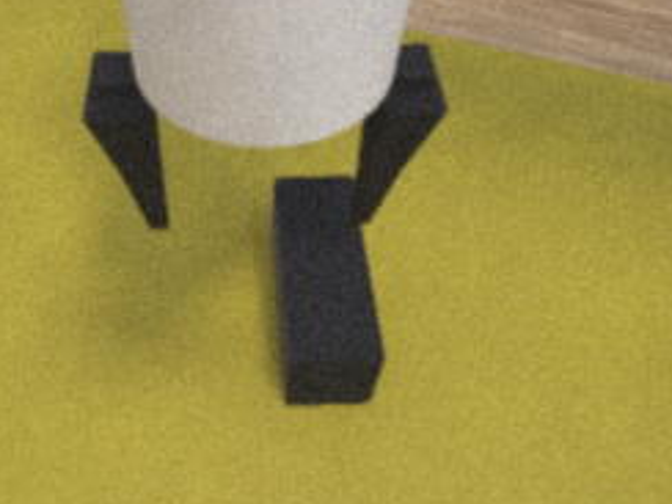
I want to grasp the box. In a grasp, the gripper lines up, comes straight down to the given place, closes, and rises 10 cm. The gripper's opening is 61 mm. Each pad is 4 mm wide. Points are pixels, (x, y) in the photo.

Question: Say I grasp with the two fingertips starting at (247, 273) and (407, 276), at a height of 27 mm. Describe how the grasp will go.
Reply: It's held firmly, and lifts cleanly.
